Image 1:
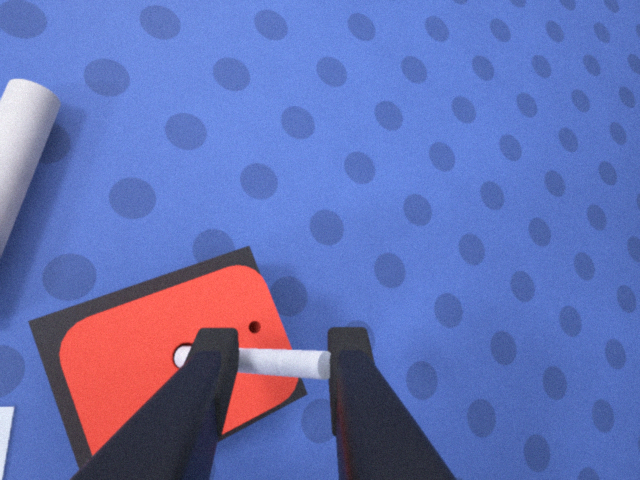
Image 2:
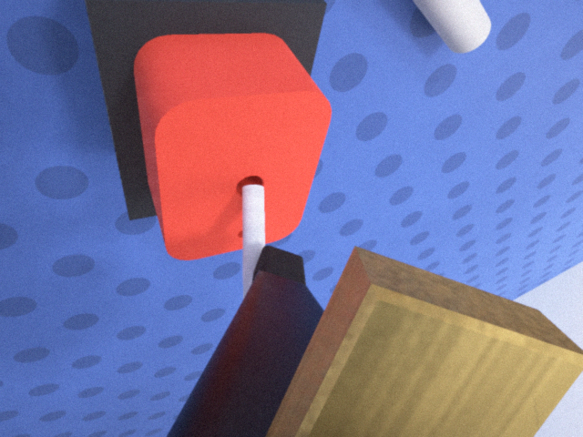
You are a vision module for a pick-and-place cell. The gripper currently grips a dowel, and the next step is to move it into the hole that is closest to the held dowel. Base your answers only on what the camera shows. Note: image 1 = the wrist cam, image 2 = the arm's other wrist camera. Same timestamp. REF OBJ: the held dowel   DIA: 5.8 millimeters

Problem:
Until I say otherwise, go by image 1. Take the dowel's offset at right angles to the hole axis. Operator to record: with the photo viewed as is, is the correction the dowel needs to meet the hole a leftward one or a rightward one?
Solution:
Rightward

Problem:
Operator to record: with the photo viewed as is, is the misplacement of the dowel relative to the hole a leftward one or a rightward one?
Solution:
Leftward

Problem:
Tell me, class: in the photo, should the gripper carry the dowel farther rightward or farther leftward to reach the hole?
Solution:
It should carry it farther rightward.

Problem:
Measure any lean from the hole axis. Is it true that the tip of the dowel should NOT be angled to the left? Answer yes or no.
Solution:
yes

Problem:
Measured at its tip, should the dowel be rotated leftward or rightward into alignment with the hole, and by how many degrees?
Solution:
Rightward, 31°

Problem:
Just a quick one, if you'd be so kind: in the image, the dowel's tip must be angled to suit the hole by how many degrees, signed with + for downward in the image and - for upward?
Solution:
+2°

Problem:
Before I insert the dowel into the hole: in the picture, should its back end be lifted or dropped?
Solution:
Lifted
